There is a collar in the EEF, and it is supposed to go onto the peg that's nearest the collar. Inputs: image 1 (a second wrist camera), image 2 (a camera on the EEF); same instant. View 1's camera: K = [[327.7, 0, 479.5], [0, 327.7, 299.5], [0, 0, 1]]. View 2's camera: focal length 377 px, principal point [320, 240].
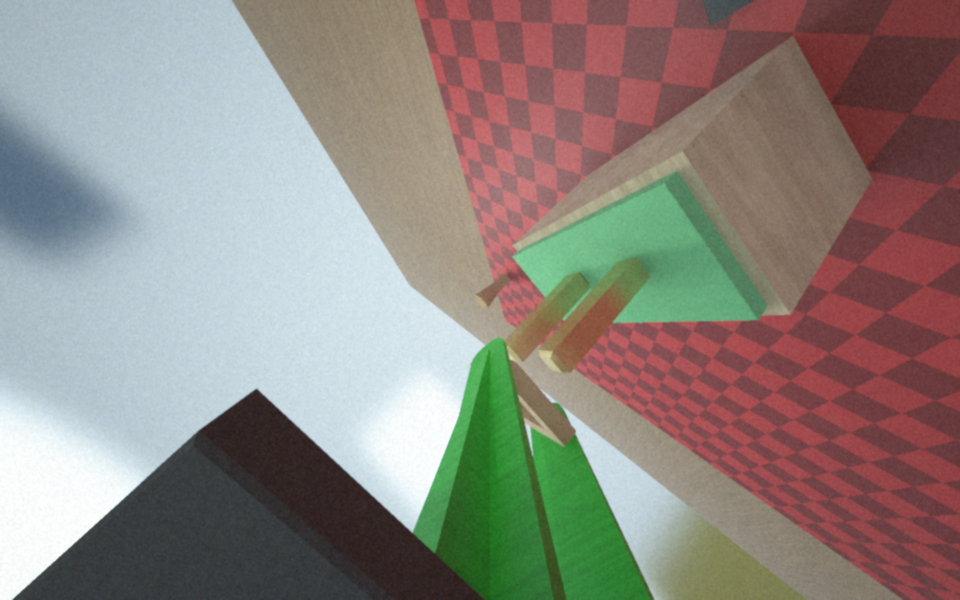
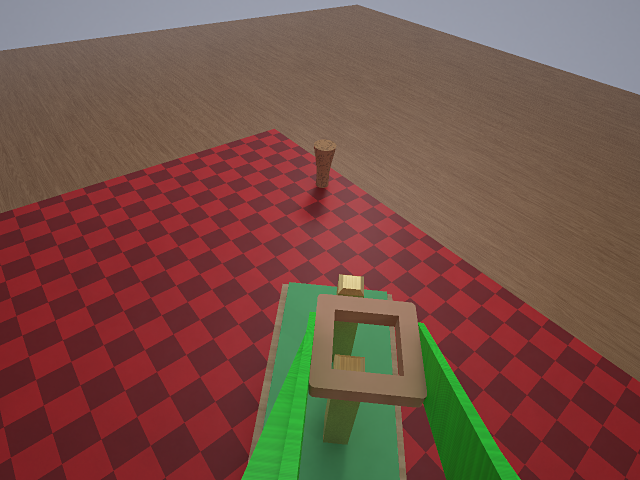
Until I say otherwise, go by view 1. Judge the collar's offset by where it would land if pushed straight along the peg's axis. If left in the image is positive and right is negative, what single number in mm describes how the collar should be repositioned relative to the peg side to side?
-1.7 mm
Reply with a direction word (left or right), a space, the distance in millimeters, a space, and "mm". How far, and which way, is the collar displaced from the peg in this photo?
left 1.7 mm
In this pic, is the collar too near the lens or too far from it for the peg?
Too near
